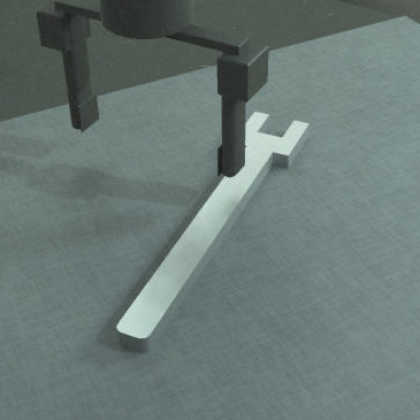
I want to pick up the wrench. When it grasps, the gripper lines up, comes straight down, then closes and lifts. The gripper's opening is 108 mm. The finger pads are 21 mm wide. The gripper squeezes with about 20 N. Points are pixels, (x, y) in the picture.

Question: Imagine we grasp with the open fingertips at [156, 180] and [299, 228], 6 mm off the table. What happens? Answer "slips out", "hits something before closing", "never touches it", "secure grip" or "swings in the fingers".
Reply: secure grip
